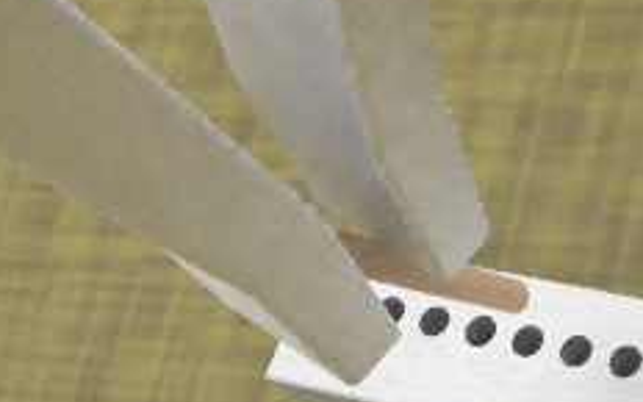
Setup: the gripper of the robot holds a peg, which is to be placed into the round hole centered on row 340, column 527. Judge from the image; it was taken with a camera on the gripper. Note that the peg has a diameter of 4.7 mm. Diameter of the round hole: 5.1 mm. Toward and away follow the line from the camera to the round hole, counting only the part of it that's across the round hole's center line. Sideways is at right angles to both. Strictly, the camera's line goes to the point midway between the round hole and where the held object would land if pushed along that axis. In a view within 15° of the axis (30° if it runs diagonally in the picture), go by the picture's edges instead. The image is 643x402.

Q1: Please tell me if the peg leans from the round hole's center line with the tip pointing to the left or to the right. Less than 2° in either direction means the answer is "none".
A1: Right
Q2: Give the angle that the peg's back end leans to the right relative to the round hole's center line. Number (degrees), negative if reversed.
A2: -20
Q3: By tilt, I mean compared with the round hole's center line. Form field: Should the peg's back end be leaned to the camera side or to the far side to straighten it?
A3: The back end should be leaned 6° to the far side.
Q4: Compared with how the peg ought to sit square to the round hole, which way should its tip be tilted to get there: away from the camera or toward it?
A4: Toward it
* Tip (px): (515, 297)
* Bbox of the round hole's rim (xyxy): [511, 324, 543, 357]
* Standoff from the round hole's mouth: 11.1 mm
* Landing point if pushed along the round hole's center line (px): (552, 335)
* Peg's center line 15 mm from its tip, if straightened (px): (456, 237)
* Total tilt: 21°
